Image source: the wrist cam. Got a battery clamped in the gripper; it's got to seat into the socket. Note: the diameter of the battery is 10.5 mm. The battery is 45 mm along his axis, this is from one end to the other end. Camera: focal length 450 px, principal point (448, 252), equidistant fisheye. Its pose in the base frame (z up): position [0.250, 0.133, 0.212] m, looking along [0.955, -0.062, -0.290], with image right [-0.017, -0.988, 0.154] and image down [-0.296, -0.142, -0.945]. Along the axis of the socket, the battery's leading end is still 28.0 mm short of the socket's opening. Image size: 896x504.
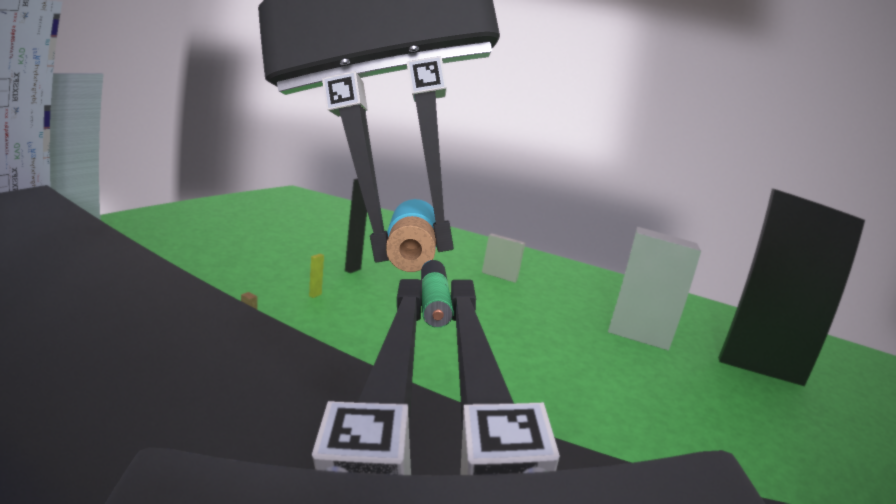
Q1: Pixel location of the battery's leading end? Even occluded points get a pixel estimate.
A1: (433, 271)
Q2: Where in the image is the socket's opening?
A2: (410, 249)
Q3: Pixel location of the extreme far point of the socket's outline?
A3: (409, 260)
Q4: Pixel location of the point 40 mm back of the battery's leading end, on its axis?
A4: (437, 309)
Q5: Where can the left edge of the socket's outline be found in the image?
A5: (399, 248)
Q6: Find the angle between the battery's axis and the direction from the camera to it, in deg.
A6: 19°
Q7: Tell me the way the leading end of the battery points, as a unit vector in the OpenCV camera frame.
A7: [-0.07, -0.29, 0.96]
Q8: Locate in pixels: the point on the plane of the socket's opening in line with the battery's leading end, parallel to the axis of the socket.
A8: (433, 248)
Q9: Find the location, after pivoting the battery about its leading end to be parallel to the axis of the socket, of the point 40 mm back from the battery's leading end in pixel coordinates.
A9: (432, 317)
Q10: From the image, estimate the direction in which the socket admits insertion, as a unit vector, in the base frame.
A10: [1.00, 0.01, 0.07]
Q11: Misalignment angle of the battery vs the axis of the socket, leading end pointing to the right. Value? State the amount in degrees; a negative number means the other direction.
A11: -2
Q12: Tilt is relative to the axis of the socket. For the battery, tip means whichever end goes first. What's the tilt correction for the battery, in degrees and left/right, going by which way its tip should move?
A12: 2° right
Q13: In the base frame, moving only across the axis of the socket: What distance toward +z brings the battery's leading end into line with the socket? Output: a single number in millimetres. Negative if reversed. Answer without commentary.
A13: -2.4
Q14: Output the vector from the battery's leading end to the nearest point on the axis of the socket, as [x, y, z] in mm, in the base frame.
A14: [0.0, 11.0, -2.4]
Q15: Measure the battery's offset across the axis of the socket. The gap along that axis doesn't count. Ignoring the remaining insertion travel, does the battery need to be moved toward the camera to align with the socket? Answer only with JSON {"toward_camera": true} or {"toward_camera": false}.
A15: {"toward_camera": false}
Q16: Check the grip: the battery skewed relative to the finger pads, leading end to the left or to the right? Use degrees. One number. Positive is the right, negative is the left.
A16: -3
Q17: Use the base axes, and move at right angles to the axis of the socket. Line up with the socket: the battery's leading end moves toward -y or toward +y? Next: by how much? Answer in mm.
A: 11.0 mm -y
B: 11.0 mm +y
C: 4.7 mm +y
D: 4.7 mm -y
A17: B
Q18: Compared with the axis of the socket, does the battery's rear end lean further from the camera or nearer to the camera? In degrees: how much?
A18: nearer, 5°
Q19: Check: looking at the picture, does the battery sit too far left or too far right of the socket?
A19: Too far right
